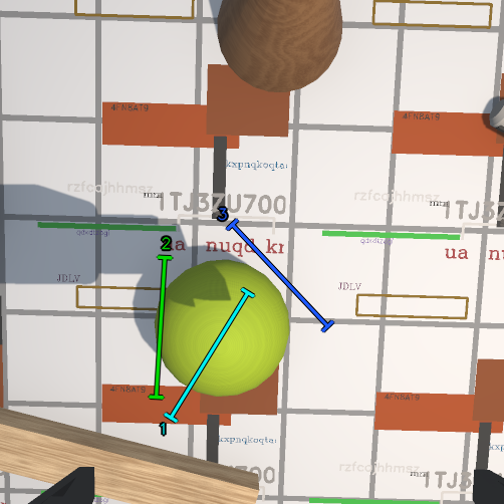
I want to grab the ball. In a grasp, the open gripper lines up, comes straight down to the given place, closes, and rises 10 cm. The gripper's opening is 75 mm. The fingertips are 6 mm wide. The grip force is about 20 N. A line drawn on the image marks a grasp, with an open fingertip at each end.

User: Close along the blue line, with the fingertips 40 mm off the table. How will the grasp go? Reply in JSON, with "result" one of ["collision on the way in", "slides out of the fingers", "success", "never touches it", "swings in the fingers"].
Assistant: {"result": "never touches it"}
